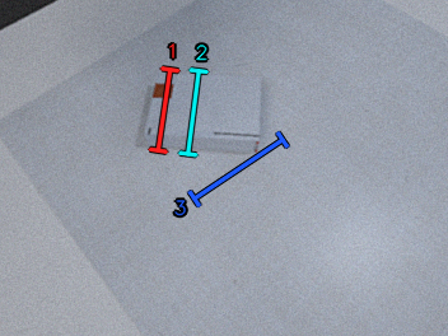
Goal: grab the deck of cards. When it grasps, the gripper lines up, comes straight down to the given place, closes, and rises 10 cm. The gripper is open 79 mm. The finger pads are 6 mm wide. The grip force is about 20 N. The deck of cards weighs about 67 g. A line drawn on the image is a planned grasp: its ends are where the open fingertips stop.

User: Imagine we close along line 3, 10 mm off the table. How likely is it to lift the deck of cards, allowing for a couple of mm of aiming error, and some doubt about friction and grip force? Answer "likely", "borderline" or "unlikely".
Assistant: unlikely
